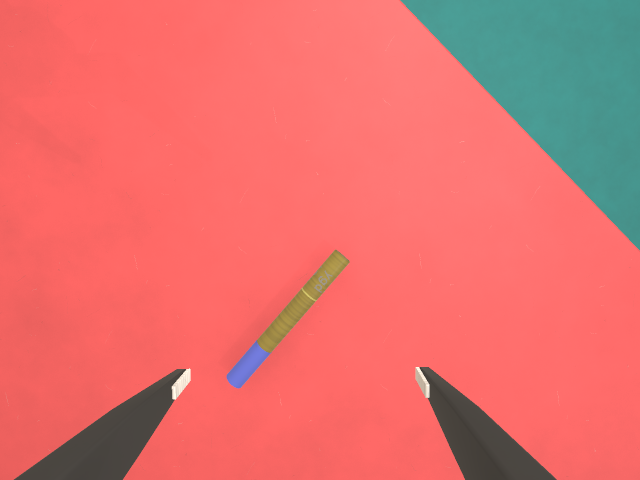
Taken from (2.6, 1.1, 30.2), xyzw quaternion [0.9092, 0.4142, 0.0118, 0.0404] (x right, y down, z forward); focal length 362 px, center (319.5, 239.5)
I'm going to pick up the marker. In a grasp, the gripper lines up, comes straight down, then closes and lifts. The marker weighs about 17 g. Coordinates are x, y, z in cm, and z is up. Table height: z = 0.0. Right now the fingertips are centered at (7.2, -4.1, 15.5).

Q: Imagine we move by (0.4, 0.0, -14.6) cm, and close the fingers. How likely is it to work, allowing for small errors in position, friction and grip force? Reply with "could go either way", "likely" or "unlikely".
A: could go either way
